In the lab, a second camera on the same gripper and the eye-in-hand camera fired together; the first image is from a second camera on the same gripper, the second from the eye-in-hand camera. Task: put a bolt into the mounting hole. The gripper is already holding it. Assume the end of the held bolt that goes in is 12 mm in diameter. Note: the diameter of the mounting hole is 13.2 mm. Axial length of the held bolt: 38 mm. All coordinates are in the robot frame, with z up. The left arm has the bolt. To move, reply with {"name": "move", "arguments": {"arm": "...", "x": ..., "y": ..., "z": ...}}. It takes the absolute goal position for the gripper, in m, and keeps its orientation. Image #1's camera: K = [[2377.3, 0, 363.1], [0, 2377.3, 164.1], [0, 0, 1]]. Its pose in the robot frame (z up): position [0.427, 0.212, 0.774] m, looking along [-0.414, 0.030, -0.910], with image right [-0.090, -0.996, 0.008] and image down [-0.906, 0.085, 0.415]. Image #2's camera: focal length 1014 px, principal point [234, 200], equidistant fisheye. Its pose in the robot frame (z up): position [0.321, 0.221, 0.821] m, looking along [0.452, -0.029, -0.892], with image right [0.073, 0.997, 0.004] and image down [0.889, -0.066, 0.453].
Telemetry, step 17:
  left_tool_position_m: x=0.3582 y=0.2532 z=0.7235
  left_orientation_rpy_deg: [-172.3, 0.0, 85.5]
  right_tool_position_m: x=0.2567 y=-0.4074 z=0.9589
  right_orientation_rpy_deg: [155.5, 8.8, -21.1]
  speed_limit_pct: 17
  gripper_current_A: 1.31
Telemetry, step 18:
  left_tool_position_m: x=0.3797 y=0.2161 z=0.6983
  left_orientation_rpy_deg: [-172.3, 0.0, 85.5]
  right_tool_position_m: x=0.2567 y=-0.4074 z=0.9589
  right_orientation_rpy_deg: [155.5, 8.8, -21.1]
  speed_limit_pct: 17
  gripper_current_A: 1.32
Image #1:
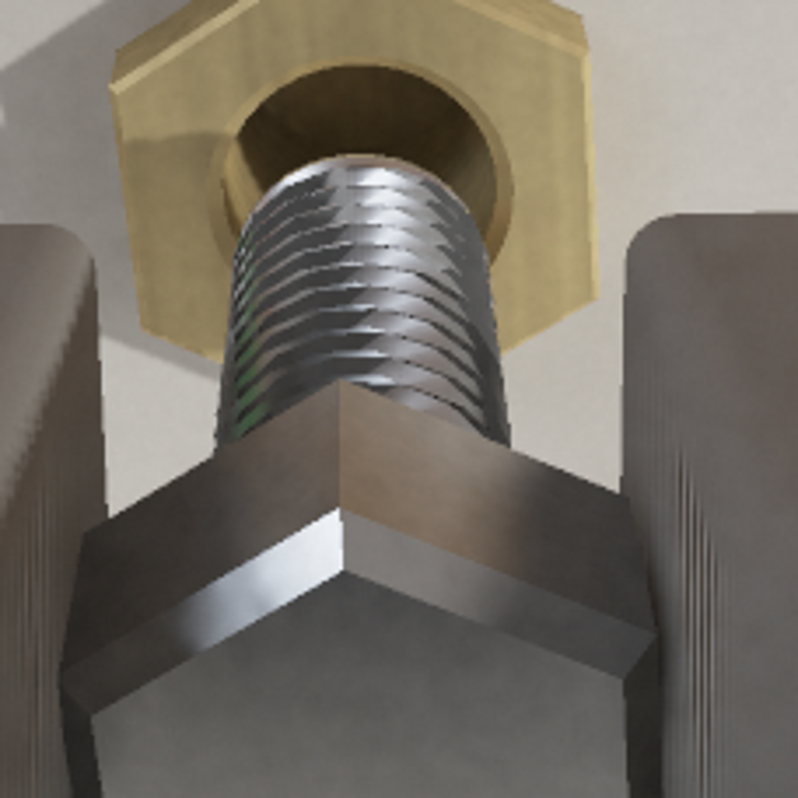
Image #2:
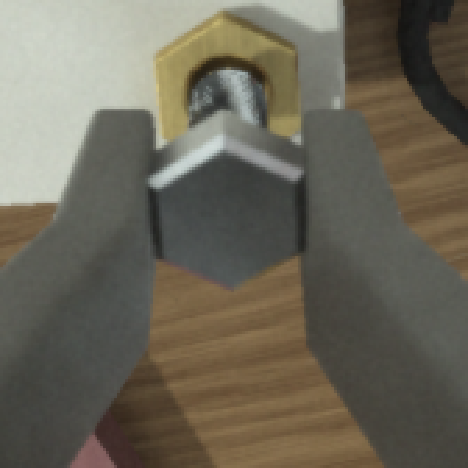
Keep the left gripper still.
{"name": "move", "arguments": {"arm": "left", "x": 0.3797, "y": 0.2161, "z": 0.6983}}

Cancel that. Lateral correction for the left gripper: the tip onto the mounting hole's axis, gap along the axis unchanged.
{"name": "move", "arguments": {"arm": "left", "x": 0.3806, "y": 0.2160, "z": 0.6983}}

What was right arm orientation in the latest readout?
[155.5, 8.8, -21.1]

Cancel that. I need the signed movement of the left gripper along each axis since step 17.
x=0.0215 y=-0.0371 z=-0.0252
